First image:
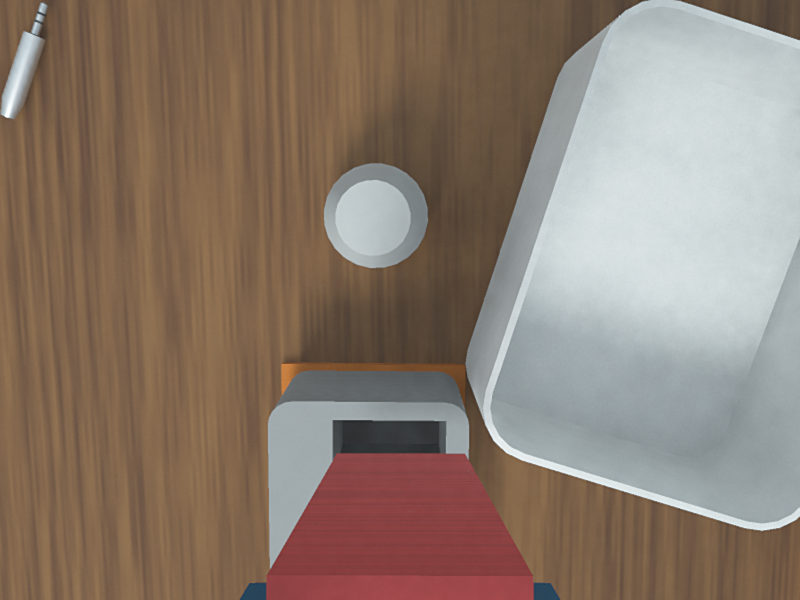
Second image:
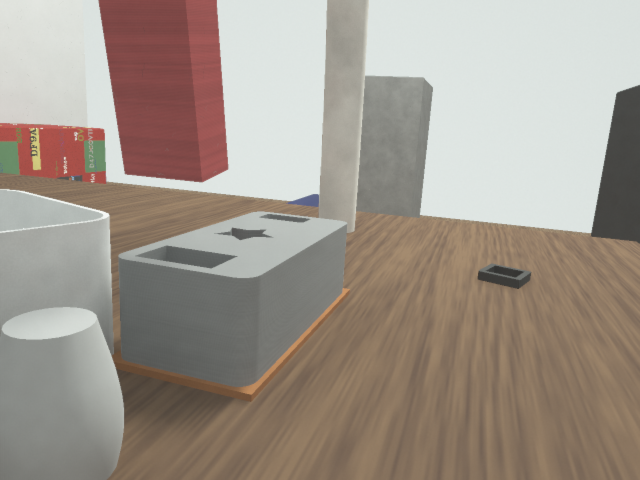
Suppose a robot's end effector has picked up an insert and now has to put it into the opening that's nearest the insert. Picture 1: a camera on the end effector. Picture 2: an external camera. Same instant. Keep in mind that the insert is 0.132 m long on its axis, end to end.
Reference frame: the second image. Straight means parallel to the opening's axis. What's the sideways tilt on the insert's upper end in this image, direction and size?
Left, 6°
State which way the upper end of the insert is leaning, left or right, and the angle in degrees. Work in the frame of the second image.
Left, 6 degrees
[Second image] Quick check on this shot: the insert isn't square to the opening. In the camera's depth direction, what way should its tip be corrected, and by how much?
Toward the camera, 9°
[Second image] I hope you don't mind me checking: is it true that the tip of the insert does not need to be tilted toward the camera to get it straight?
No
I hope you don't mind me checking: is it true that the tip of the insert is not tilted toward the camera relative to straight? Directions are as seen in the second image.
Yes
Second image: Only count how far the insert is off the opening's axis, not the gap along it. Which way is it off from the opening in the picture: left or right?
Left
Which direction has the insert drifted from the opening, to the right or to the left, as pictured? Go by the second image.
It has drifted to the left.
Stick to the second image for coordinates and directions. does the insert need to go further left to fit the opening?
no
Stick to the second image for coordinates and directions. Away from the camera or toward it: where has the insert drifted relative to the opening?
Away from it
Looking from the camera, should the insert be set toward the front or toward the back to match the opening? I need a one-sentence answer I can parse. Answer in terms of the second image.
It should be set toward the front.
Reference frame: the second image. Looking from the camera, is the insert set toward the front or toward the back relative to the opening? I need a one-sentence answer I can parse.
It is set toward the back.
